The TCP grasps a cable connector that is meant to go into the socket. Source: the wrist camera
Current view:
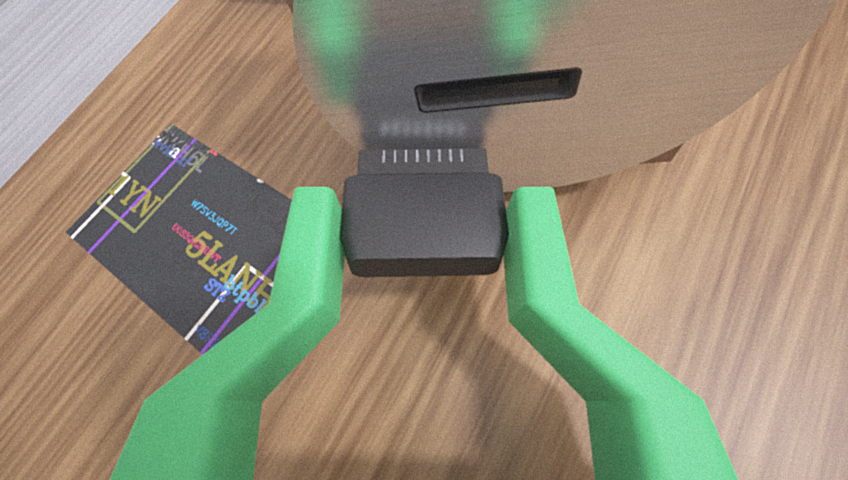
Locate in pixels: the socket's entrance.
[495, 91]

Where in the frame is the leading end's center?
[422, 157]

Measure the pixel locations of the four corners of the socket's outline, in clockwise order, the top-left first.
[416, 86], [580, 68], [572, 96], [421, 111]

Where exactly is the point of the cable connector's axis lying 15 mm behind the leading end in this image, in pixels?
[423, 210]

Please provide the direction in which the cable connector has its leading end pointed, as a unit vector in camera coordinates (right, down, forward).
[-0.02, -0.89, 0.46]

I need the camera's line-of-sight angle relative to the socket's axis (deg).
49

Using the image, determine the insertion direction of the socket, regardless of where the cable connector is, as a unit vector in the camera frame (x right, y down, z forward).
[0.00, -0.93, 0.38]

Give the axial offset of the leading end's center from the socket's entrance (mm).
2.0

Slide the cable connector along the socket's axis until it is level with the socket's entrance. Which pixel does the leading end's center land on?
[422, 150]

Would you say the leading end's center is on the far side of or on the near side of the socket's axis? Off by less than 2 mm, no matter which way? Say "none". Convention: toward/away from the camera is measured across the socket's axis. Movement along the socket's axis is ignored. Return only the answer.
Far side

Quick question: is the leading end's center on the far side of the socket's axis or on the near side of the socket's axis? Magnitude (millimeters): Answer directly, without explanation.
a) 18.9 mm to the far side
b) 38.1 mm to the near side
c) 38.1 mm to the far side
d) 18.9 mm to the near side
a

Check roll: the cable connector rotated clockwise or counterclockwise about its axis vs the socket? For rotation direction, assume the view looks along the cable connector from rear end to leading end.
Clockwise

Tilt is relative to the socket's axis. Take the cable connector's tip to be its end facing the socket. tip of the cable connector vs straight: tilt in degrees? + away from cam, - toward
+5°

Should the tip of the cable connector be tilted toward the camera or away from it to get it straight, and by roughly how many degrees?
Toward the camera, 5°

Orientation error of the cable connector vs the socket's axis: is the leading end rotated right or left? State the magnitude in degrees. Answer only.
1 deg left

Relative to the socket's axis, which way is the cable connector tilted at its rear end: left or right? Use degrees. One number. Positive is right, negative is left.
+1

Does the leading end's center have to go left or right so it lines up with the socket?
Right

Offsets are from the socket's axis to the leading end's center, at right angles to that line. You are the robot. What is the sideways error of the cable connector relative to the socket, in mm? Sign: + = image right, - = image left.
-16.4 mm
